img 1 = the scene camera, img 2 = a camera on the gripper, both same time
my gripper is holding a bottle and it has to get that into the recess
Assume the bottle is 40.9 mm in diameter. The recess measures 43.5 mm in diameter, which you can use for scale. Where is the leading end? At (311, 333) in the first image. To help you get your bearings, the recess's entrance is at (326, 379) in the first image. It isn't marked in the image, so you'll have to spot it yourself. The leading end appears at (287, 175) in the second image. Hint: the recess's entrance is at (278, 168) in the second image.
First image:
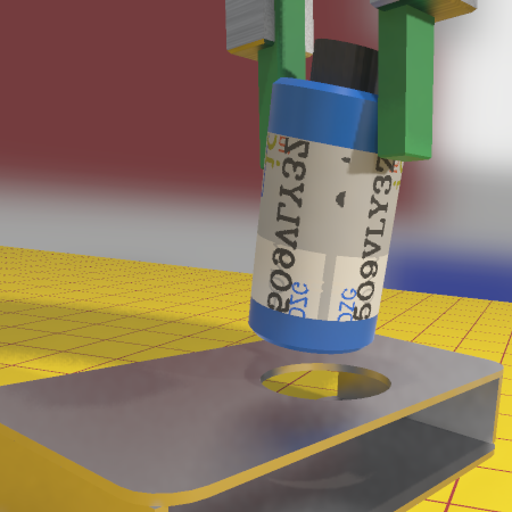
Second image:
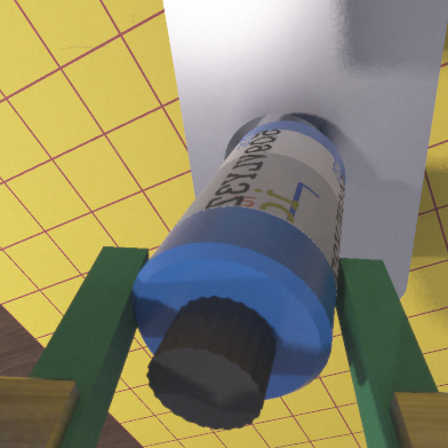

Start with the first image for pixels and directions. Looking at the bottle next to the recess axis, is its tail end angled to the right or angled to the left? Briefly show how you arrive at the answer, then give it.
Leading end at (311, 333)
50 mm back along its center line: (332, 180)
If it were straight, that would be at (318, 177)
The difference has a component of 13.8 px to the right
At about 3.29 px/mm, that's 13.8 / 3.29 = 4.2 mm
Its tail end leans asin(4.2 / 50) = 5° that way, so its leading end points to the left
Answer: right
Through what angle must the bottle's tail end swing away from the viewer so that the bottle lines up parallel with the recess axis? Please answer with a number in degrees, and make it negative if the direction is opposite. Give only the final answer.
6
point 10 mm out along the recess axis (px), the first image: (328, 351)
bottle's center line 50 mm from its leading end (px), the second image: (255, 258)
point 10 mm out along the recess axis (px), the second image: (277, 179)
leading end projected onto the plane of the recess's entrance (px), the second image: (288, 158)
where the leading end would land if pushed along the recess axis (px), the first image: (309, 379)
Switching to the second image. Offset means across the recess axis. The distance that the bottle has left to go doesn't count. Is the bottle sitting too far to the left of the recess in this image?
No
